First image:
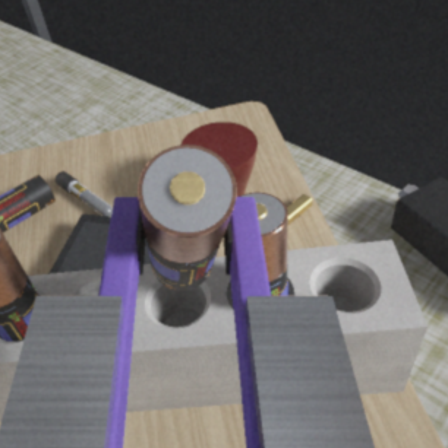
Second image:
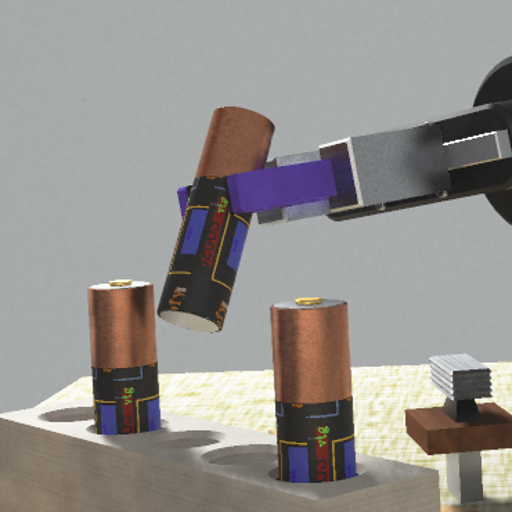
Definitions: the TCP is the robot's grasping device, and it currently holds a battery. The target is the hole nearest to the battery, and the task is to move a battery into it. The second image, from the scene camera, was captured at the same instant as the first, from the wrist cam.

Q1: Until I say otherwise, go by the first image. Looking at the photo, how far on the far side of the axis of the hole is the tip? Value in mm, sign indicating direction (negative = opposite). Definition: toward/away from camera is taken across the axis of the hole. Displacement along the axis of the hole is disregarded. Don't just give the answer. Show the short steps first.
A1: The first image: tip at (181, 260), hole at (177, 299)
The second image: tip at (189, 321), hole at (184, 439)
Let g be the gap along the axis, d the offset away from the first image's camera, and s the offset to the right in the first image
s ≈ 4.8 mm
In the first image it looks 12.5 mm out along the axis: 0.58 g + 0.81 d - 0.02 s = 12.5
In the second image it looks 35.7 mm out along the axis: 0.98 g - 0.13 d + 0.15 s = 35.7
Solving: g = 34.5 mm, d = -9.1 mm
So: -9.1

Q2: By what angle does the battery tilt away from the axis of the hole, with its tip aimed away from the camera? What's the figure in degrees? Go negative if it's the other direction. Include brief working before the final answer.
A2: If it were straight, the battery would be seen about 40° from end-on
It's seen about 12° from end-on
Its upper end leans 40 - 12 = 28° toward the camera, so its tip points away from the camera
So: 28

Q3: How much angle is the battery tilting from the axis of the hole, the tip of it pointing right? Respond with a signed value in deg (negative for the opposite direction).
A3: -3

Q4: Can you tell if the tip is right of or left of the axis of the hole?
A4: Right
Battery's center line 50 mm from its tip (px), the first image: (185, 217)
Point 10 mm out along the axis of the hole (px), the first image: (173, 285)
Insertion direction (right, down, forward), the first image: [0.14, 0.71, 0.69]
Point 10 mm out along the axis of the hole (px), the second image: (182, 406)
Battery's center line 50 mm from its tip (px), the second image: (229, 175)
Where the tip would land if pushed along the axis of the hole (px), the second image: (195, 432)
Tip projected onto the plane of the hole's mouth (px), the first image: (193, 315)

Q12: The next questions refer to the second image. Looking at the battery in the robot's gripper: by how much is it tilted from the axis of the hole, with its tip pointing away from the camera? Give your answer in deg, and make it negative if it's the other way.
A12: -22
